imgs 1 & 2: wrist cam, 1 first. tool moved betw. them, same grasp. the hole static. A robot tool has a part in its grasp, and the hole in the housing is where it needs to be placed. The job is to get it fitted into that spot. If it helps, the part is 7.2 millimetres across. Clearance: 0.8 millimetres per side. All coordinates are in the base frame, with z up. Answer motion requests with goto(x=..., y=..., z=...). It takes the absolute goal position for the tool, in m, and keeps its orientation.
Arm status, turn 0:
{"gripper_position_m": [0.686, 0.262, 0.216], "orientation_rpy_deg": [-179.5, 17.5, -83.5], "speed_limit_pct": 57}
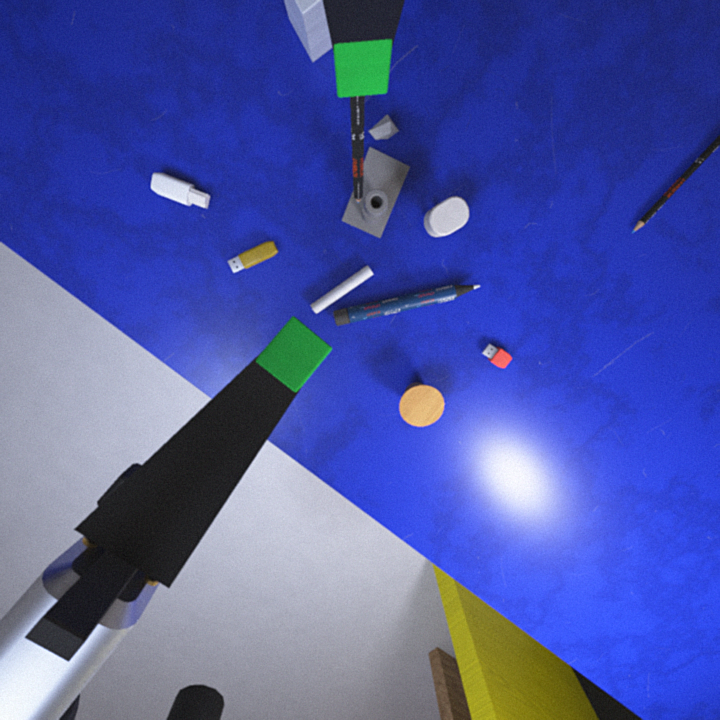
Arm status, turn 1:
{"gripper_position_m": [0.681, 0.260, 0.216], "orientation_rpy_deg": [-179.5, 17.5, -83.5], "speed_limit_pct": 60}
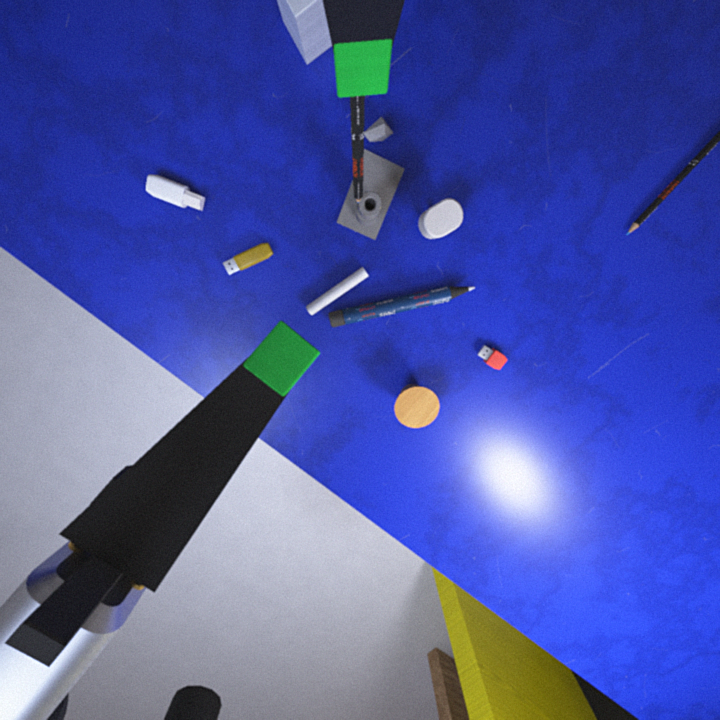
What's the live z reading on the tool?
0.216
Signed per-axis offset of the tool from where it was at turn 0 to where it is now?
[-0.005, -0.002, 0.000]
